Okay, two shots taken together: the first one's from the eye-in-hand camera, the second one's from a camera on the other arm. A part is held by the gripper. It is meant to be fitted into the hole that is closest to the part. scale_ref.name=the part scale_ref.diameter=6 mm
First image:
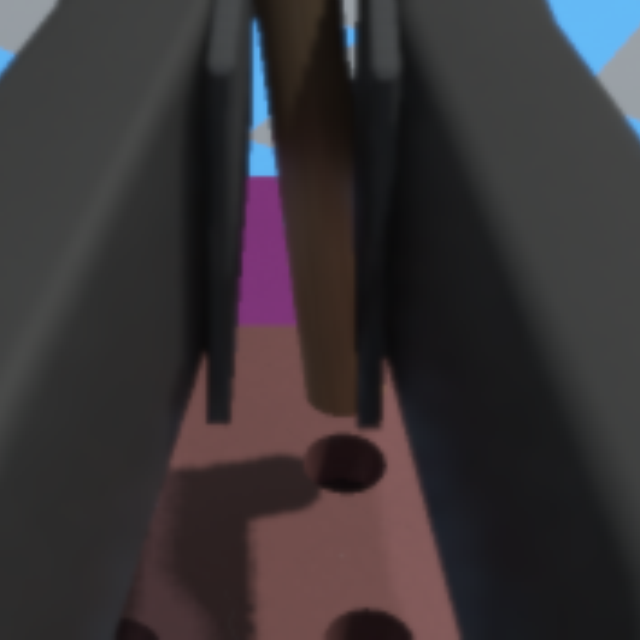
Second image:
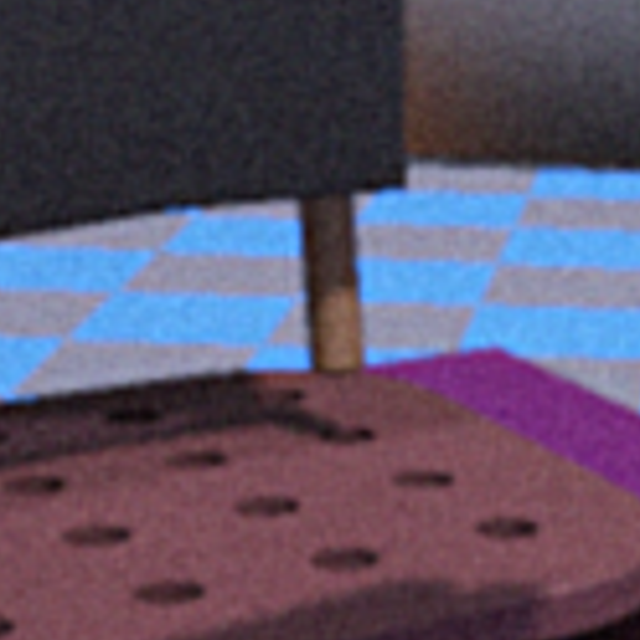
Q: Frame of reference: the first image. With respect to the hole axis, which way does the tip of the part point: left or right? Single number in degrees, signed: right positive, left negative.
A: +7
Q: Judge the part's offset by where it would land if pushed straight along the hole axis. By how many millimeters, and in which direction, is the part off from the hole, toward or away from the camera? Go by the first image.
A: 0.9 mm toward the camera
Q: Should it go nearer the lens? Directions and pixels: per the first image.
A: No
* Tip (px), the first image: (346, 396)
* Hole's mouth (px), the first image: (344, 463)
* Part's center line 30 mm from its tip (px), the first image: (303, 47)
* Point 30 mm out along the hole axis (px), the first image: (358, 127)
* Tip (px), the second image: (337, 372)
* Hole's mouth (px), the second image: (347, 435)
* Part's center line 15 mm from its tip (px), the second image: (327, 230)
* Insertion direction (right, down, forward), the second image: [-0.04, 0.94, 0.33]
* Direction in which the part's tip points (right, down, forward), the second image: [0.03, 0.97, 0.23]
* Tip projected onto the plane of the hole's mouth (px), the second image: (339, 436)
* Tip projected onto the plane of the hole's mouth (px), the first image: (343, 471)
